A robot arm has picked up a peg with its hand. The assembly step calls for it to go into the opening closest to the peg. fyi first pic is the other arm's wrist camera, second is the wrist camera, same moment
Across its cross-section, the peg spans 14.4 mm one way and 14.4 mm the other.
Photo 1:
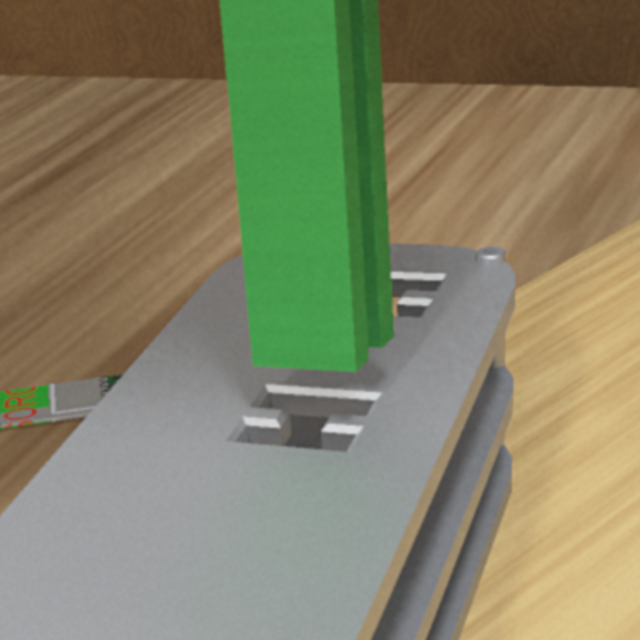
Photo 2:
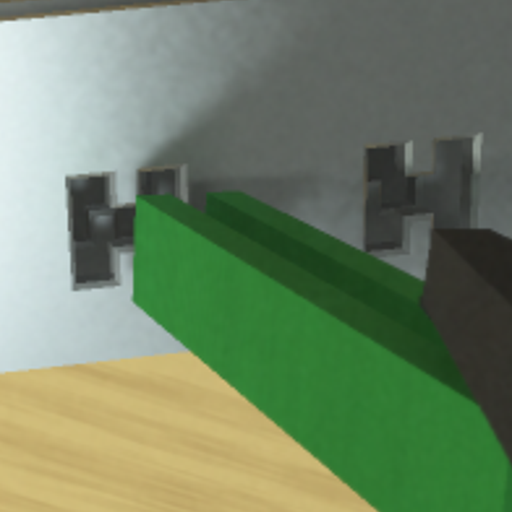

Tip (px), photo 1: [324, 351]
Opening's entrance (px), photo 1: [305, 416]
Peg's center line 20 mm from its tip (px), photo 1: [314, 201]
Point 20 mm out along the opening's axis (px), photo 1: [295, 275]
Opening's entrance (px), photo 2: [128, 228]
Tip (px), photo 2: [186, 246]
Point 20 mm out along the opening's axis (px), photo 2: [163, 275]
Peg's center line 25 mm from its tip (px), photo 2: [267, 299]
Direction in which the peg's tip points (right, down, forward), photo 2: [-0.21, -0.24, 0.95]
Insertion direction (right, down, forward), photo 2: [-0.09, -0.30, 0.95]
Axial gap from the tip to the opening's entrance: 7 mm
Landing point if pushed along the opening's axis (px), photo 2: [173, 231]
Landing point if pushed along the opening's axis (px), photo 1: [326, 396]
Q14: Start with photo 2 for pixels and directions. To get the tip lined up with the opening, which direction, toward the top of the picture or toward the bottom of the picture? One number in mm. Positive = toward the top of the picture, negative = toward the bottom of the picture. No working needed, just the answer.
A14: 1
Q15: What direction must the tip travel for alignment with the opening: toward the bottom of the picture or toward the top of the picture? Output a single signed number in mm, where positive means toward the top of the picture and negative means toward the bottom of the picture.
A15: 1
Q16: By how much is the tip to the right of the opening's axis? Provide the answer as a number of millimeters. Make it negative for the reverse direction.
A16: 6
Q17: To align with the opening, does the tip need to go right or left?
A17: Left
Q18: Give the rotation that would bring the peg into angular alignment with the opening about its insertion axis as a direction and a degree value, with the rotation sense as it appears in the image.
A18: anticlockwise 5 deg
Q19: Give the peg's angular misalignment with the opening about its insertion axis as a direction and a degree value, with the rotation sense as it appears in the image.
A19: clockwise 5 deg
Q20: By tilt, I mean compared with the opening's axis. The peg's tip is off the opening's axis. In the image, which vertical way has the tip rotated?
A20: Down
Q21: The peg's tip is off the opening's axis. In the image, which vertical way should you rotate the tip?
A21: Up
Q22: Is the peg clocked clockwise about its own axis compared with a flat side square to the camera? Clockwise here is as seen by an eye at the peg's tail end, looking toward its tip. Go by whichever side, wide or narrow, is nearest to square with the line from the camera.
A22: No
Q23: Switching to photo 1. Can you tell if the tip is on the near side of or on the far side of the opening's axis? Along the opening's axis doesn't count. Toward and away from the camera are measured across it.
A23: Far side
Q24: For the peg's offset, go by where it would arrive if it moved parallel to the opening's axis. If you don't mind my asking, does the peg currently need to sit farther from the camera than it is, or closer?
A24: closer
